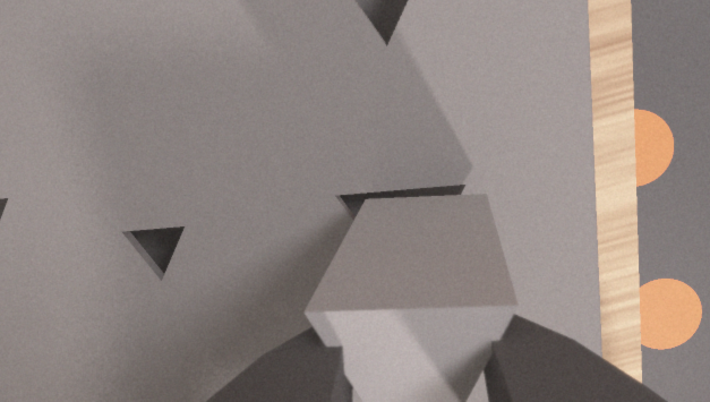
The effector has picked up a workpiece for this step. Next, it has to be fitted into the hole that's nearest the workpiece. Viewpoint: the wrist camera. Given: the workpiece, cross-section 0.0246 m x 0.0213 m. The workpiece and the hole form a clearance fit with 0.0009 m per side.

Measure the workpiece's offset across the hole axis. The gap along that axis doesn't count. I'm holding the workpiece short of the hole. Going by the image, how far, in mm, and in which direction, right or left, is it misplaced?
4.9 mm, right
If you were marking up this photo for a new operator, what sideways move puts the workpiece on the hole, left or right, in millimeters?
Left, 4.9 mm
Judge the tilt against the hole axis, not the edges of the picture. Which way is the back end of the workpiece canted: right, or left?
It's canted left.
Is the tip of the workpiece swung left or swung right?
It's swung right.
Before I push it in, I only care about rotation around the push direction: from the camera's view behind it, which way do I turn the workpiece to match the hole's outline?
Counterclockwise
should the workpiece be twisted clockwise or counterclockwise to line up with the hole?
counterclockwise
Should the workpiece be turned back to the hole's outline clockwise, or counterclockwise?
counterclockwise
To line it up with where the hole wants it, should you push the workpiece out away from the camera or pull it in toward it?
Push out
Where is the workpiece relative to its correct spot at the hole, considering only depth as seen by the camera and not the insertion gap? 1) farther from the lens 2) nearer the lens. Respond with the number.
2
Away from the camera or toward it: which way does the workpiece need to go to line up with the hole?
away
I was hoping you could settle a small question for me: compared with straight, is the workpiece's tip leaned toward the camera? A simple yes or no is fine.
No
